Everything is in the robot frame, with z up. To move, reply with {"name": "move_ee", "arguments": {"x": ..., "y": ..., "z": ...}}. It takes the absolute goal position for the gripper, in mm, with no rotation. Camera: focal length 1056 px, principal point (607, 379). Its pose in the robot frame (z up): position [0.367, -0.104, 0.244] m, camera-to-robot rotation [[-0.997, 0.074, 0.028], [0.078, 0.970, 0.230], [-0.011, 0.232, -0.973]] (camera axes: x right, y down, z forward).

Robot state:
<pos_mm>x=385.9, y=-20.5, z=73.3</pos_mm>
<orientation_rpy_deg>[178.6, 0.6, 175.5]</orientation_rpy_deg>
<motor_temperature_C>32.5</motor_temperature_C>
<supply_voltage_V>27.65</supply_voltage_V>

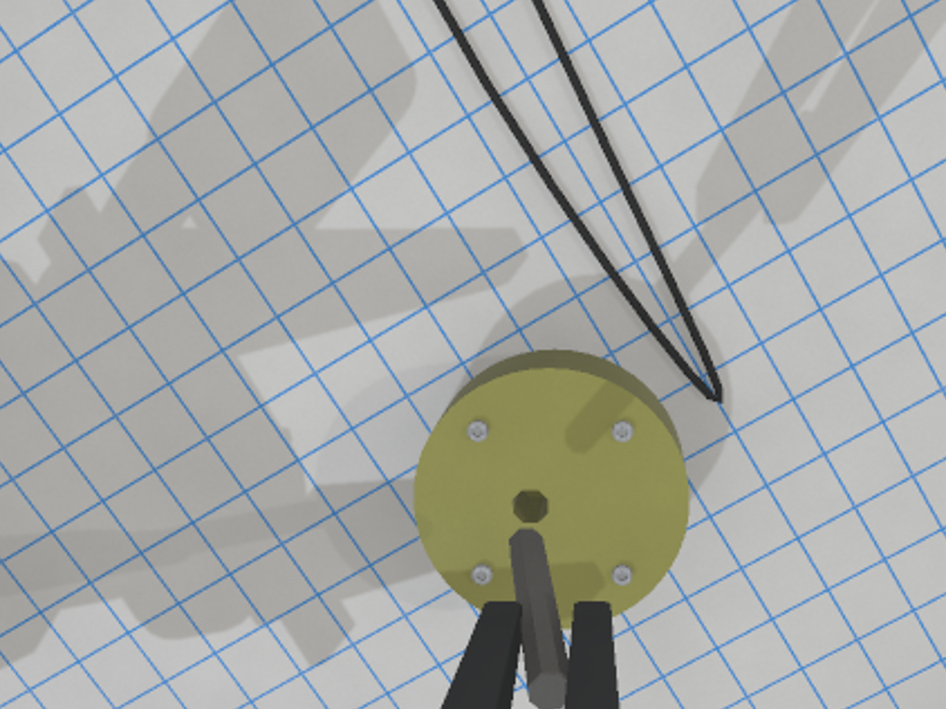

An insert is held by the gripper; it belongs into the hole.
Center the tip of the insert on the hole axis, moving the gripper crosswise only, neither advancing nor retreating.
{"name": "move_ee", "arguments": {"x": 386.5, "y": -21.5, "z": 73.3}}
